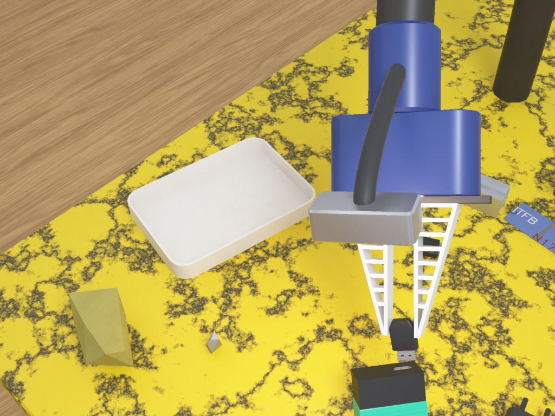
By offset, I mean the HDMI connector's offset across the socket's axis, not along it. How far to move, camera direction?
17.2 mm away from the camera.
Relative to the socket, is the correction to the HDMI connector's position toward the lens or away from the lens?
Away from the lens
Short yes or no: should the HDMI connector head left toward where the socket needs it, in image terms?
Yes
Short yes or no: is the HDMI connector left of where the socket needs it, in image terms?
No
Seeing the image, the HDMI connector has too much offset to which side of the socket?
The right
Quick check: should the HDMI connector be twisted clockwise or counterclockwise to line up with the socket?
counterclockwise
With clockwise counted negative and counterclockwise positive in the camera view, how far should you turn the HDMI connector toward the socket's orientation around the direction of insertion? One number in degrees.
+28°
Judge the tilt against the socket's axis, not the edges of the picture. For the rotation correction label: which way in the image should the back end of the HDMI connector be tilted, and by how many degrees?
Right, 5°
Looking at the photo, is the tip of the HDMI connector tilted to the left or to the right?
To the right.
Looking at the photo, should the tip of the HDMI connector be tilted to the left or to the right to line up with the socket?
To the left.
